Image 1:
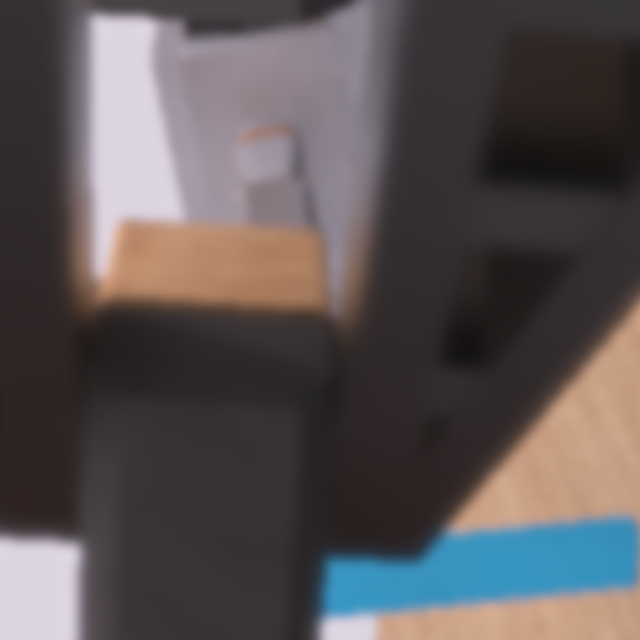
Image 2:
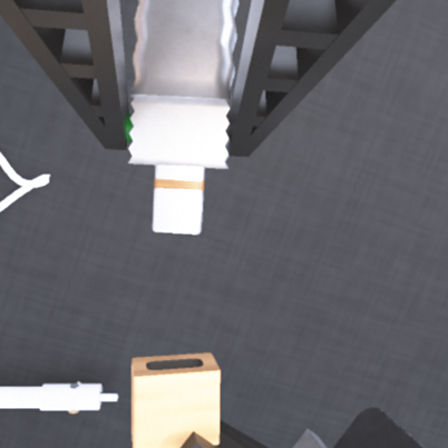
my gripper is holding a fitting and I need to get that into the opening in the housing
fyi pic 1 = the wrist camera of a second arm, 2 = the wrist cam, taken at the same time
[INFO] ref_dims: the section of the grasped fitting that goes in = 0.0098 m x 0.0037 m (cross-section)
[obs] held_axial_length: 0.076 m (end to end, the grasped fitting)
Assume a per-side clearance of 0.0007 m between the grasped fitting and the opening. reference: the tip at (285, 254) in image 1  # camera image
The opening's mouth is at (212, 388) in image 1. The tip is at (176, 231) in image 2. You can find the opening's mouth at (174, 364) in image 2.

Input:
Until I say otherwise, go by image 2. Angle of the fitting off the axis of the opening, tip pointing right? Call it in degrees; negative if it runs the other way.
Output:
-2
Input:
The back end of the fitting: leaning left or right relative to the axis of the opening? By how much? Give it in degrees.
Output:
2° right
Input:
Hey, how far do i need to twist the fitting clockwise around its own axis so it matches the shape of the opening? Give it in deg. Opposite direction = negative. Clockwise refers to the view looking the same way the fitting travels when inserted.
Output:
-14
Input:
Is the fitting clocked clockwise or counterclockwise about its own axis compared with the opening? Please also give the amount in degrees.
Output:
14° clockwise
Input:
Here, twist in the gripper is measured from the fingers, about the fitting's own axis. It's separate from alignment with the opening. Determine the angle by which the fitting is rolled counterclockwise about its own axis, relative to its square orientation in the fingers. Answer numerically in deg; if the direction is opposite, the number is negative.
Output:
-8
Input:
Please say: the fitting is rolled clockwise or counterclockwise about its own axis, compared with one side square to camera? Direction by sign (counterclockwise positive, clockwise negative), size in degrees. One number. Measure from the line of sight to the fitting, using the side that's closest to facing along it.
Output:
-7
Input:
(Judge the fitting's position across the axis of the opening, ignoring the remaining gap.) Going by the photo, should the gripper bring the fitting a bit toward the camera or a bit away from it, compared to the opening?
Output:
A bit toward the camera, 3.8 mm.
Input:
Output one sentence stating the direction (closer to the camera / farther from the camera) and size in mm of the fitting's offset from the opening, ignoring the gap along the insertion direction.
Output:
The fitting is 3.8 mm farther from the camera.
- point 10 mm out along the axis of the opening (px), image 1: (215, 333)
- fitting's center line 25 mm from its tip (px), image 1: (280, 148)
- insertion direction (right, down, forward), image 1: [0.06, 0.40, -0.92]
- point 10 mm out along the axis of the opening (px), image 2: (175, 313)
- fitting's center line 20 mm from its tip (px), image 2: (182, 132)
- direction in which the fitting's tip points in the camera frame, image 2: [-0.05, 1.00, 0.03]
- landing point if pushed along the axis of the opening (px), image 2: (175, 357)
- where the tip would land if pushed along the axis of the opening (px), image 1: (290, 380)
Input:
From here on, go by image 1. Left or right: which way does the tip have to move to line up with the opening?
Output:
left
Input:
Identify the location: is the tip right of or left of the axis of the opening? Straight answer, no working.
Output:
right
